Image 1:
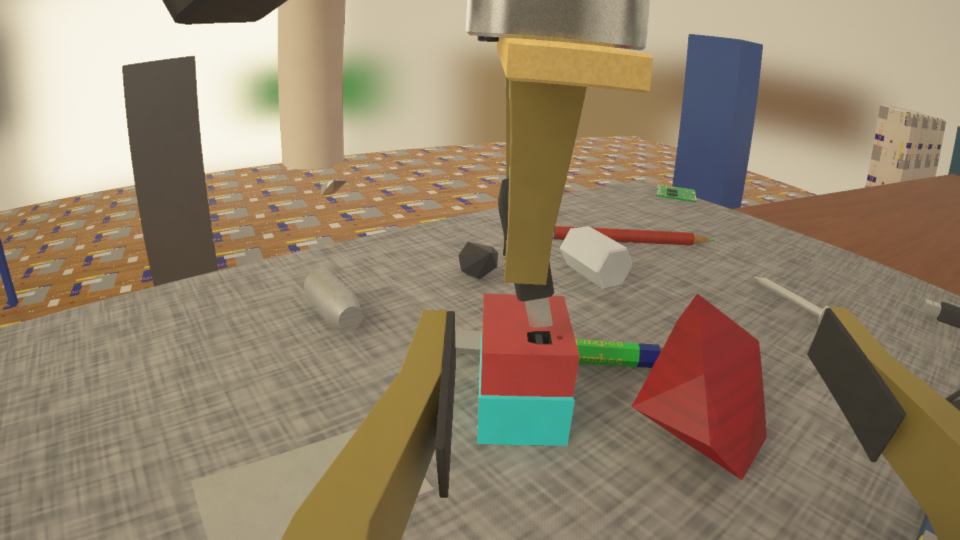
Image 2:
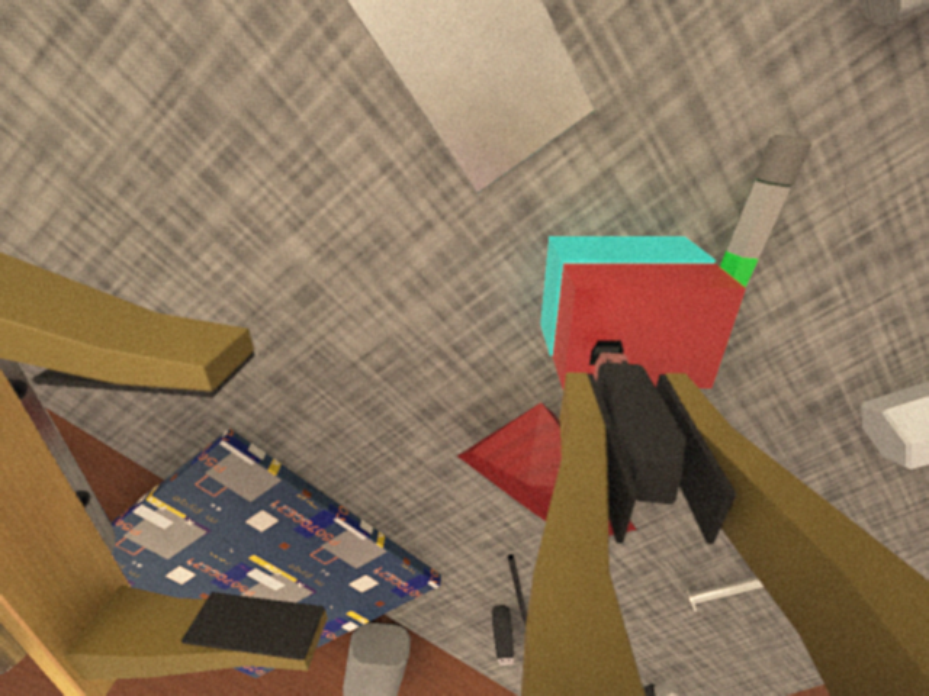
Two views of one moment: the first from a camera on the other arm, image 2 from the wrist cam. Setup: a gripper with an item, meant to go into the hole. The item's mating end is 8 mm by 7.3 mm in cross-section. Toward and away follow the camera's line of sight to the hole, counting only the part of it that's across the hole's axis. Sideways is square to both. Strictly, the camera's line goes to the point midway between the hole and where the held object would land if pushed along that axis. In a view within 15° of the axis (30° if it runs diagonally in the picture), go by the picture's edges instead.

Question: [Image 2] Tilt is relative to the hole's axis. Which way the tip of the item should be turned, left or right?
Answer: It should be turned to the left.

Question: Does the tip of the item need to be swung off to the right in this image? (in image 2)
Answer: No.

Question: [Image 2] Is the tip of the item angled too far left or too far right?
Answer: Too far right

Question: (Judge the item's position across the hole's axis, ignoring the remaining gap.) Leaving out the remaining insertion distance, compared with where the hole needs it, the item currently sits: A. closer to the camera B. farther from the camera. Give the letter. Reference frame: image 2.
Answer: A

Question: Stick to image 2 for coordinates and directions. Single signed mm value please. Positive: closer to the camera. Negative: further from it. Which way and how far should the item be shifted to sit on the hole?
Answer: -1

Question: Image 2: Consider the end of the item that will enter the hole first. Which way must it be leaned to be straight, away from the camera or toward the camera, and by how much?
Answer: Toward the camera, 16°

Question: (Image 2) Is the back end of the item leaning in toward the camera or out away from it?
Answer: toward

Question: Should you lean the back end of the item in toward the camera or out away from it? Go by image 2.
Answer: away

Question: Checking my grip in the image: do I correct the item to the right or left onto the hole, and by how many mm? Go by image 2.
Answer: Right, 1 mm

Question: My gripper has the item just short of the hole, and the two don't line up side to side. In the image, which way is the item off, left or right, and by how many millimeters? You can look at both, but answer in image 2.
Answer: Left, 1 mm

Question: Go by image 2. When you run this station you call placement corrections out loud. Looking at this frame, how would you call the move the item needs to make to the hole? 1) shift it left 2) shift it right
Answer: 2
